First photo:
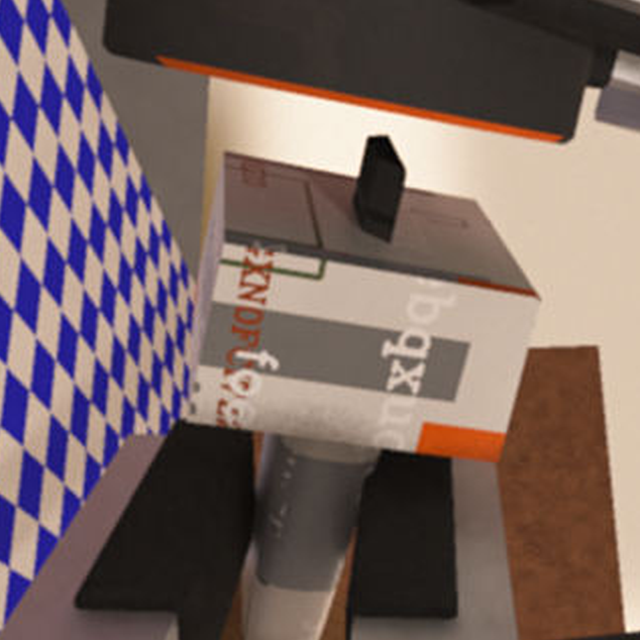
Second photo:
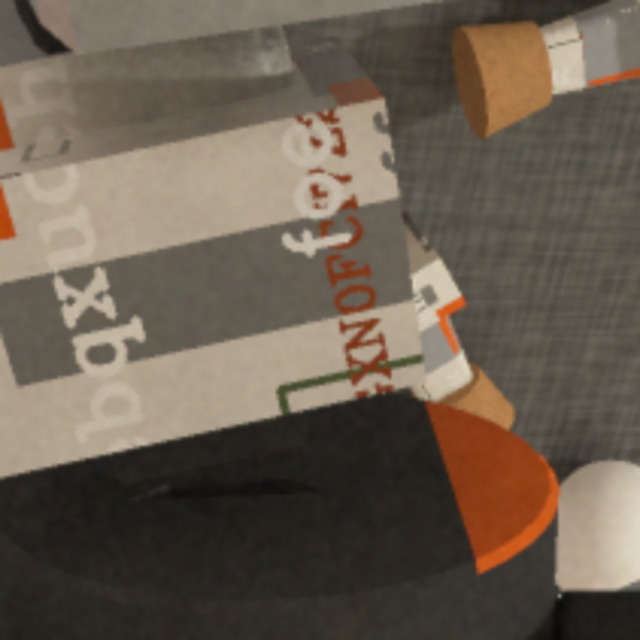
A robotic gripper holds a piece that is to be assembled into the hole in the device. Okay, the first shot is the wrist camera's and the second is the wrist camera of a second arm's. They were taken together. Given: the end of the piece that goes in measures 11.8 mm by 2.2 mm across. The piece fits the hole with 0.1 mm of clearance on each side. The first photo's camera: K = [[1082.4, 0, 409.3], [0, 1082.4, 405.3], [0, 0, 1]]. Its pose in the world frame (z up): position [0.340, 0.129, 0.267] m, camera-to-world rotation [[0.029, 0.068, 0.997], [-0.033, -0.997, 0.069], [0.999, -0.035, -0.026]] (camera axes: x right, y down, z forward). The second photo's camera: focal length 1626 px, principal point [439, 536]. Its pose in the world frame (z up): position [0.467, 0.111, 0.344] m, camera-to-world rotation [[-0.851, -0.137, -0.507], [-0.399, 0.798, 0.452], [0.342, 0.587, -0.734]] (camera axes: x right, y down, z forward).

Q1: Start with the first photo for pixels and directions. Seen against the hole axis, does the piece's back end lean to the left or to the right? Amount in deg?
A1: 2.6° left

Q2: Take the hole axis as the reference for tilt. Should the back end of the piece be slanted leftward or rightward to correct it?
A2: It should be slanted rightward.

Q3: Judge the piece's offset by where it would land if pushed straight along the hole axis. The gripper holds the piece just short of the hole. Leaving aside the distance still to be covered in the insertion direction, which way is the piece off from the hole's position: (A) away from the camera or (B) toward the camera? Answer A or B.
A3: A

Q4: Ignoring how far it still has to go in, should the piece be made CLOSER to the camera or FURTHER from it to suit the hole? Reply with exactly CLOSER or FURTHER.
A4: CLOSER

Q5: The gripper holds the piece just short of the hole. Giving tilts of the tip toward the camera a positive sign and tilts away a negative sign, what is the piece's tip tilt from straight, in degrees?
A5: +10.3°

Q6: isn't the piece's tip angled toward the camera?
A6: yes

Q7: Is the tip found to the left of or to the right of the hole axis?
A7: right

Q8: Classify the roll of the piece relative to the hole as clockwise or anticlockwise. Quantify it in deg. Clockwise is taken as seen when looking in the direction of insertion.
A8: 2.0° anticlockwise

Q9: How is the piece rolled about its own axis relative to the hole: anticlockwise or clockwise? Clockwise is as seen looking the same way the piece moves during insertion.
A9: anticlockwise
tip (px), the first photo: [385, 148]
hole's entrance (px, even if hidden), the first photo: [357, 101]
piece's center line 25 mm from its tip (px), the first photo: [325, 406]
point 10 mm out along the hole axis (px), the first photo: [336, 222]
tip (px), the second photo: [214, 458]
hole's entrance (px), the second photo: [229, 488]
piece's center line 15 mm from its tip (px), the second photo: [152, 220]
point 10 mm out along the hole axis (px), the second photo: [222, 338]
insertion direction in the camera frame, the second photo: [-0.01, 0.91, 0.41]
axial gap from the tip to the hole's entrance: 3 mm
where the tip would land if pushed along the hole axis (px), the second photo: [216, 508]
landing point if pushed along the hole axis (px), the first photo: [392, 108]
